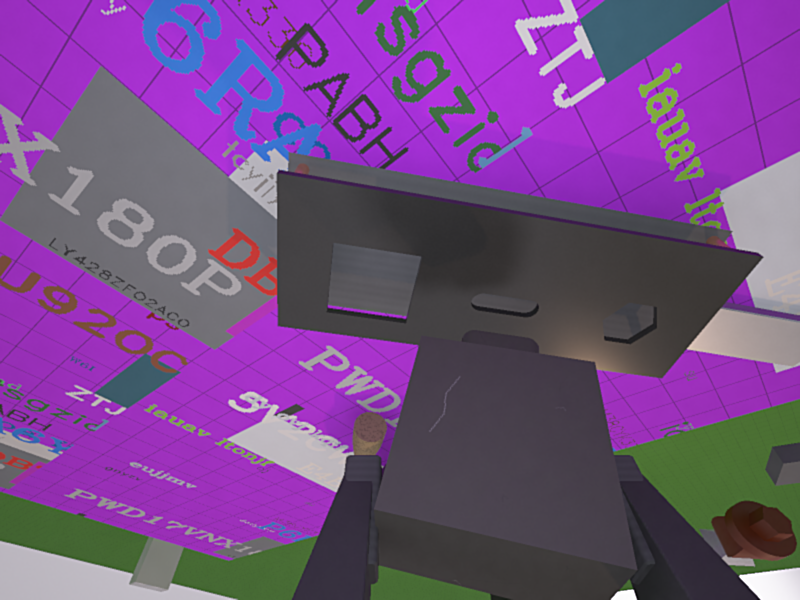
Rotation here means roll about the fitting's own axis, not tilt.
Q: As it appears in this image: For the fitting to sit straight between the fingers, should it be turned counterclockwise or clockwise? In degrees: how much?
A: 0°
